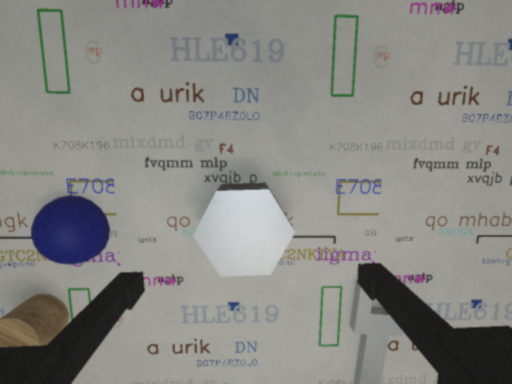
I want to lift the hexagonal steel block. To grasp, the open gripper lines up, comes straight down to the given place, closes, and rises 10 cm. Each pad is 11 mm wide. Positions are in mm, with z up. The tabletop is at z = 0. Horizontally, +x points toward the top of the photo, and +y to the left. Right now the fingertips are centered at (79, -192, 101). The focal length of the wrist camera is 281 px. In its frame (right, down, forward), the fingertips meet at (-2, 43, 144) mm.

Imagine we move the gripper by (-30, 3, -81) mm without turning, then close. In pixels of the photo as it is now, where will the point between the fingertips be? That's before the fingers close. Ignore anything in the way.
(246, 265)

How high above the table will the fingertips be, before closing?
21 mm

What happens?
It slips out of the fingers as they lift.

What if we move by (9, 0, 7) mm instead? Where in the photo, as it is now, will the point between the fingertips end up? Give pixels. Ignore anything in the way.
(251, 265)

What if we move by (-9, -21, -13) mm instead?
(289, 281)

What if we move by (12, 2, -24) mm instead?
(247, 239)

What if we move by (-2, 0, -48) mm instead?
(250, 246)
